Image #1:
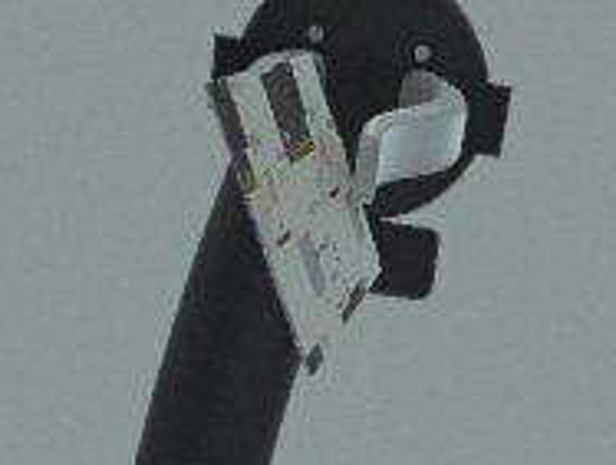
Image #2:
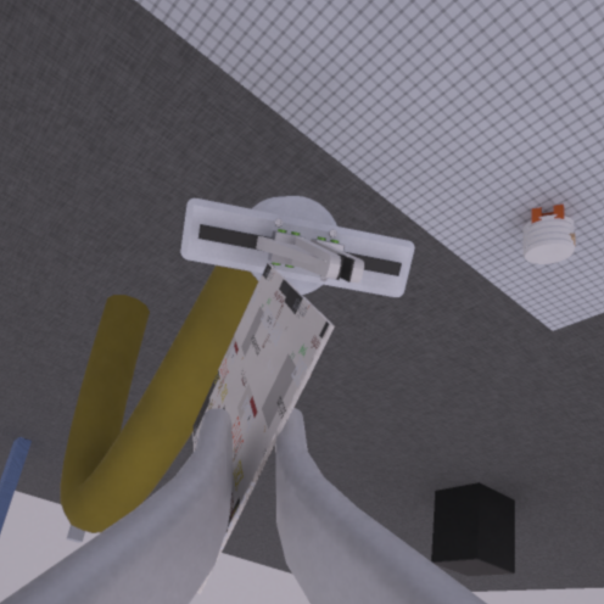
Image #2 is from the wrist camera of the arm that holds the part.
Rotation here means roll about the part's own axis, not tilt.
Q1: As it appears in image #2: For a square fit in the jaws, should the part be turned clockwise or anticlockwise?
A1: Anticlockwise
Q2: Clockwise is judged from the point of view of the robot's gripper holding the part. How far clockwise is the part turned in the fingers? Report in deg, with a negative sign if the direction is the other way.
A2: 26
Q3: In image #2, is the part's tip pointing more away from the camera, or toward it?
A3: Away
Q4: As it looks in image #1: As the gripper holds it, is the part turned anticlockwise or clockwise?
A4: Anticlockwise
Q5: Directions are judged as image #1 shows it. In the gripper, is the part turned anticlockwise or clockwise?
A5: Anticlockwise
